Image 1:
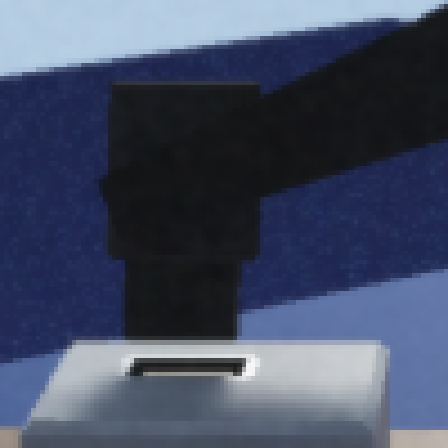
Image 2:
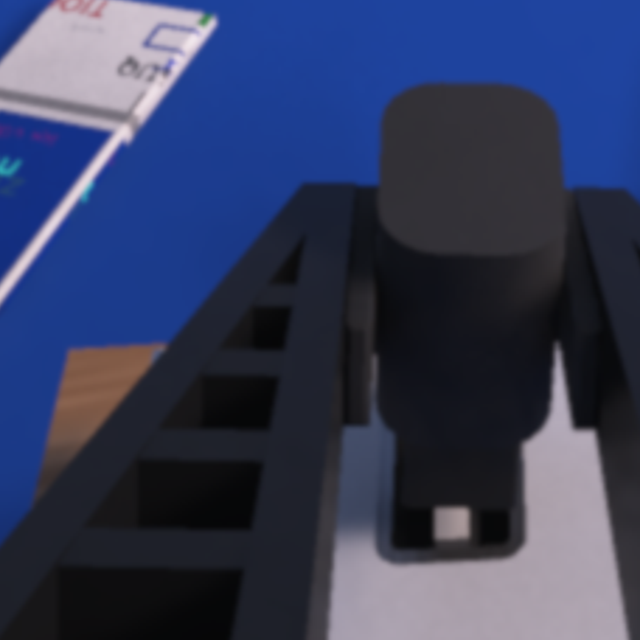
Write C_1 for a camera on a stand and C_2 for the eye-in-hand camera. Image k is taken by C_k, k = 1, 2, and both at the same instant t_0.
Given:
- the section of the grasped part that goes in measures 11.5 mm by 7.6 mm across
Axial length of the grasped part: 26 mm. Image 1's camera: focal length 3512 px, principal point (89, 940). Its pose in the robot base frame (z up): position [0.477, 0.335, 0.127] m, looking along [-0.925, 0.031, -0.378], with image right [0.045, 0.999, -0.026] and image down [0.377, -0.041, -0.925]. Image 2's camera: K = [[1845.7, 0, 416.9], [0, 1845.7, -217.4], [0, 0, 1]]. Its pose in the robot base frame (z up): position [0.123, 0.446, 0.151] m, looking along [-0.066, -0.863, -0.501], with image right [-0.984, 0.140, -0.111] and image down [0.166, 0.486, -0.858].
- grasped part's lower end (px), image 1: (182, 339)
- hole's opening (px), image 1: (187, 367)
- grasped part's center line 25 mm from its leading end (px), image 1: (186, 90)
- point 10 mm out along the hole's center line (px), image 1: (186, 271)
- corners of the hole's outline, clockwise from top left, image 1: (133, 358), (248, 358), (242, 376), (125, 376)
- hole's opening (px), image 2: (451, 474)
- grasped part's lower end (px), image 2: (458, 440)
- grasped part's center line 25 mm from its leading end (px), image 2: (470, 173)
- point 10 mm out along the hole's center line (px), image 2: (435, 375)
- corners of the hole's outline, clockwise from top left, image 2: (396, 409), (507, 402), (511, 545), (390, 552)
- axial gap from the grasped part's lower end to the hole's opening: 3 mm
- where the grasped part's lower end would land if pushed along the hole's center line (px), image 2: (462, 466)
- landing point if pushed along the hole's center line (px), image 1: (182, 365)

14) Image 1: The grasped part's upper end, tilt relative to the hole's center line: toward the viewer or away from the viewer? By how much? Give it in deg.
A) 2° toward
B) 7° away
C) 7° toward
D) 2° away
B

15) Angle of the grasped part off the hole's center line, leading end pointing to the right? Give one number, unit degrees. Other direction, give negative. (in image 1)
-2

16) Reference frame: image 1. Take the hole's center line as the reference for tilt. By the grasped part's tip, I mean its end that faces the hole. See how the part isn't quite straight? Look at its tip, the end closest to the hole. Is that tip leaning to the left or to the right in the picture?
Left

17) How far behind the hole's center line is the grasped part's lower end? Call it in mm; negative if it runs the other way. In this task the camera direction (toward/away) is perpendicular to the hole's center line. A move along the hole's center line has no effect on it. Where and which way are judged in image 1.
1

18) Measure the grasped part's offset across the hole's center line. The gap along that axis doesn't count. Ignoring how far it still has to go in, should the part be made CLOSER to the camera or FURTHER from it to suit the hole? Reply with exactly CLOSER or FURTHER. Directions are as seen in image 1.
CLOSER

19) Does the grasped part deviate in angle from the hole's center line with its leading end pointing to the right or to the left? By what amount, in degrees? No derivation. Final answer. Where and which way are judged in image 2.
left, 7°

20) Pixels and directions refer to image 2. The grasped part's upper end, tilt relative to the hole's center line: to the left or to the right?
right
